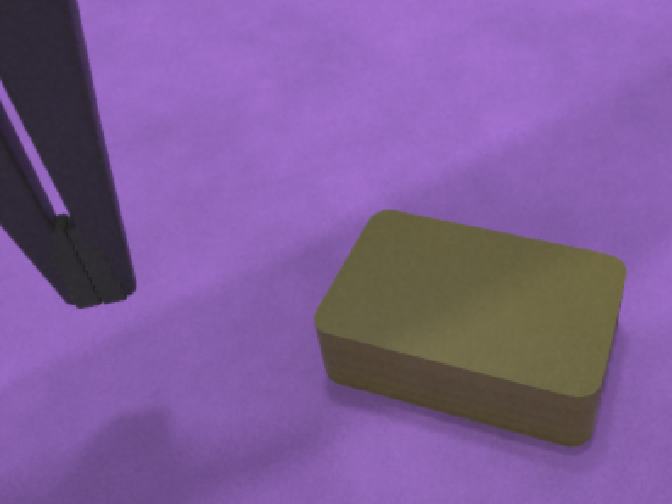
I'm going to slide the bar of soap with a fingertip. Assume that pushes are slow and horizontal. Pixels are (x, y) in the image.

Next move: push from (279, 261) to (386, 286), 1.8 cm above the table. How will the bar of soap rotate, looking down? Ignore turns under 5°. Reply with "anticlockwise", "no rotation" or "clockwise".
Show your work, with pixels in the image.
In the image, it goes mostly right.
The center of mass is at (473, 318). Projected to the push's height, it's at (473, 308).
The push's line passes through the center of mass.
Pushing right, through the center of mass, slides it with almost no turn.
Answer: no rotation
